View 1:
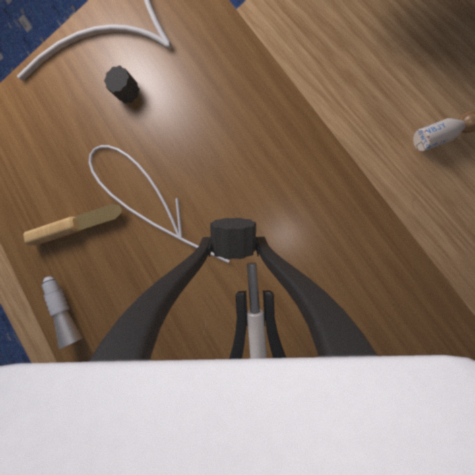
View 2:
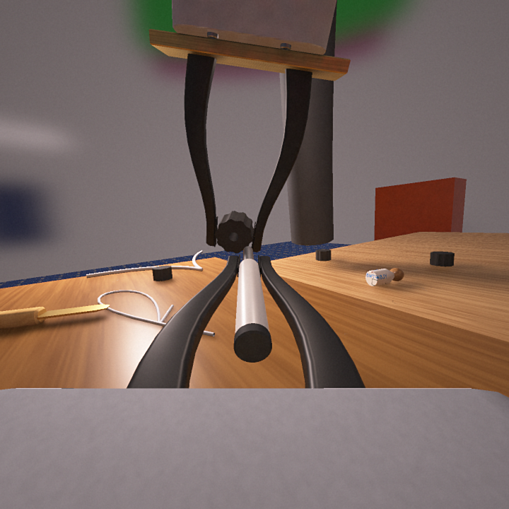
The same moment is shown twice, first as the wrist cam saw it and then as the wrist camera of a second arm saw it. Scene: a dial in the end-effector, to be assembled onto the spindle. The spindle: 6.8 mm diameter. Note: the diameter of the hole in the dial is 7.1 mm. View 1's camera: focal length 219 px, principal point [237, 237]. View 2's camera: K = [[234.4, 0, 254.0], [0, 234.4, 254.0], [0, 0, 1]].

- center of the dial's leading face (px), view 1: [233, 250]
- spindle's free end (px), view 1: [251, 263]
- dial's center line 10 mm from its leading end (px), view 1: [233, 235]
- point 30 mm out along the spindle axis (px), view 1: [248, 218]
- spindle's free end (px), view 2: [247, 250]
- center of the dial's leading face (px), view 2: [233, 237]
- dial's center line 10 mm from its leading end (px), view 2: [235, 231]
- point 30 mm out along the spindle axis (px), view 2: [247, 240]
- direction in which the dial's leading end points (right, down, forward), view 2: [-0.06, 0.49, -0.87]
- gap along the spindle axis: 11 mm
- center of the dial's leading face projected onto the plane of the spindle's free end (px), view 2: [233, 240]
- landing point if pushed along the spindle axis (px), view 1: [234, 266]
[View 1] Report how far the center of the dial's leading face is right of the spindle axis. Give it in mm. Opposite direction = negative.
-11
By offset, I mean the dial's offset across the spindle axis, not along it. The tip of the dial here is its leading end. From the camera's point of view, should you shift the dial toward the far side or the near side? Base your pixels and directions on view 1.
The far side
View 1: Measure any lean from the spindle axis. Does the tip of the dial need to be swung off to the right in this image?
Yes.
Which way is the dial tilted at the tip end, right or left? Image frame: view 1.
Left
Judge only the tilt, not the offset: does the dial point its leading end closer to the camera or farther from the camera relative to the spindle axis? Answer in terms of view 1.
farther
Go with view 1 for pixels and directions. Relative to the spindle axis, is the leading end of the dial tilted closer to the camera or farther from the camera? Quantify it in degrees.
12° farther
